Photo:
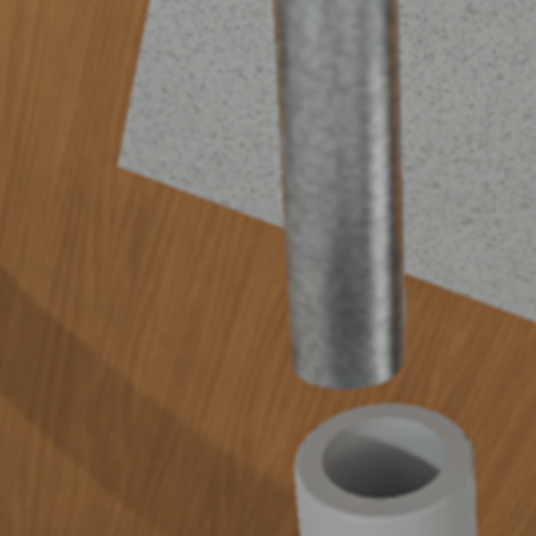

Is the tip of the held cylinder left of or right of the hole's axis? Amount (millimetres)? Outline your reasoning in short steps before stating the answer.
Leading end at [348, 357], hole at [384, 455]
Gap along the axis ≈ 10.6 mm
Pushed straight in, it lands at [354, 432]
Its miss has a component of 28.3 px left
Scale that way ≈ 8.13 px/mm
Offset = 28.3 / 8.13 = 3.5 mm
Final answer: Left, 3.5 mm
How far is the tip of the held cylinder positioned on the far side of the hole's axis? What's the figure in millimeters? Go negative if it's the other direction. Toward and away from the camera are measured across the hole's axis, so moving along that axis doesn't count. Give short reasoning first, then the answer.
Leading end at [348, 357], hole at [384, 455]
Gap along the axis ≈ 10.6 mm
Pushed straight in, it lands at [354, 432]
Its miss has a component of 26.0 px away from the camera
Scale that way ≈ 5.17 px/mm
Offset = 26.0 / 5.17 = 5.0 mm
Final answer: 5.0
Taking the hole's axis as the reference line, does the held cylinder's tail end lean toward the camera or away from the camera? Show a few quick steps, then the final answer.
Leading end at [348, 357]
30 mm back along its center line: [340, 121]
If it were straight, that would be at [332, 125]
The difference has a component of 3.8 px away from the camera
At about 2.73 px/mm, that's 3.8 / 2.73 = 1.4 mm
Its tail end leans asin(1.4 / 30) = 3° that way, so its leading end points toward the camera
Final answer: Away
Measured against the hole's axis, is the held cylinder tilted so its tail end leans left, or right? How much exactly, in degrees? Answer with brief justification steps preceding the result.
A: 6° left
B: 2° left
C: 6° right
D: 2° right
Leading end at [348, 357]
30 mm back along its center line: [340, 121]
If it were straight, that would be at [332, 125]
The difference has a component of 8.3 px right
At about 8.79 px/mm, that's 8.3 / 8.79 = 0.9 mm
Its tail end leans asin(0.9 / 30) = 2° that way, so its leading end points left
Final answer: D
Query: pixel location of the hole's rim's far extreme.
[380, 417]
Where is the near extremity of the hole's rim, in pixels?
[387, 498]
